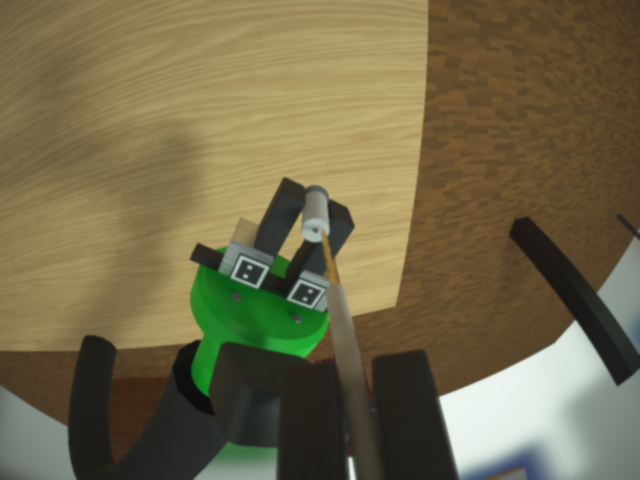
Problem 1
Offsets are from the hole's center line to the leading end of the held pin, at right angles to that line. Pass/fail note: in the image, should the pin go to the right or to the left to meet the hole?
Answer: To the left
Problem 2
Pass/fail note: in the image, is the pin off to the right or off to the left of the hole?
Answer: Off to the right
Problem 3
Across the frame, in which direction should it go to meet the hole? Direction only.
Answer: left
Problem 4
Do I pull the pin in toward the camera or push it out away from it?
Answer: Push it out away from the camera, 1.3 mm.
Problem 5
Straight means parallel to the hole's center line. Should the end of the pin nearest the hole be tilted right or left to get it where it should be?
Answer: right
